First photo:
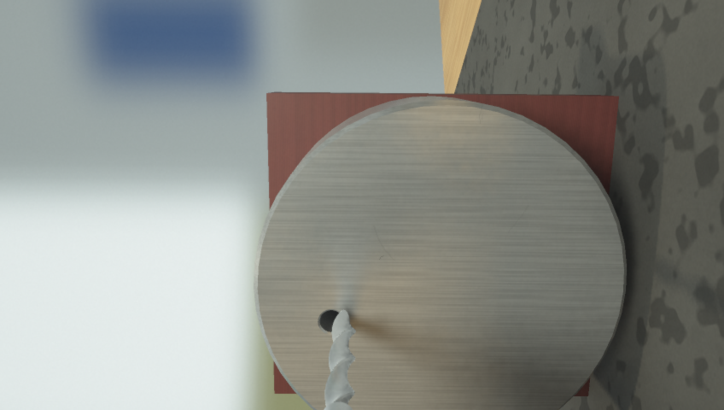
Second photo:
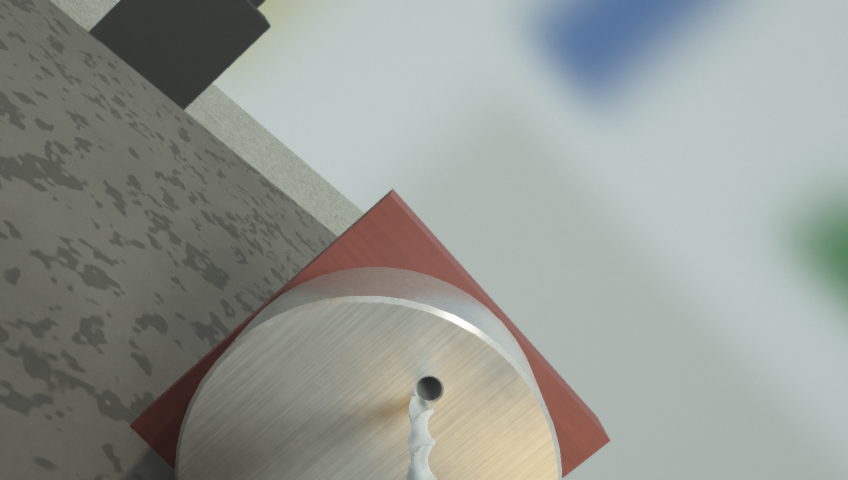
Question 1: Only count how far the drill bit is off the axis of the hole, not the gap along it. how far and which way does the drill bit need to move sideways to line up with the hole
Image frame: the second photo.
1.4 mm right

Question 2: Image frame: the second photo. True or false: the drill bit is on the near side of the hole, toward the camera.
False
